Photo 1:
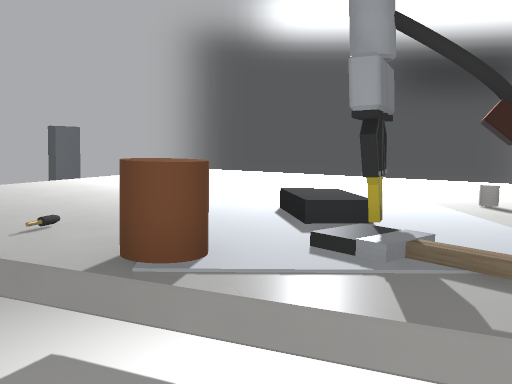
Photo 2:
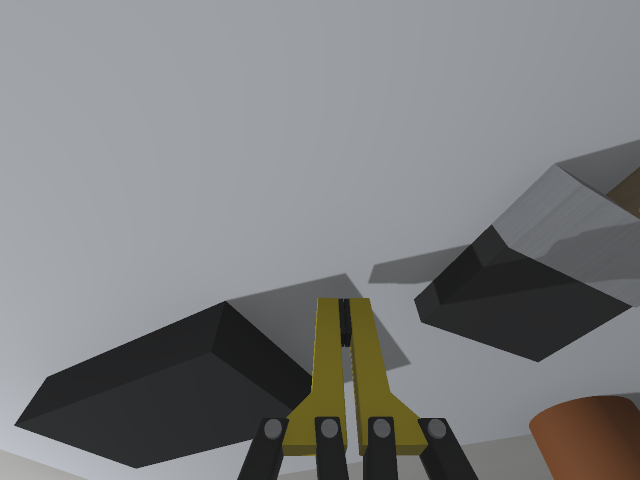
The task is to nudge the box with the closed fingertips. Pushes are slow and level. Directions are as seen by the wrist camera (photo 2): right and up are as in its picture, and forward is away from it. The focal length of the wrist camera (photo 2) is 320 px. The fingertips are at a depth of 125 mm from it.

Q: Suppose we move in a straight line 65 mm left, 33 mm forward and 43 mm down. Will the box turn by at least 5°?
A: No.

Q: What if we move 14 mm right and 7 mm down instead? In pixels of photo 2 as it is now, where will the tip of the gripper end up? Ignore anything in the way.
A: (379, 322)
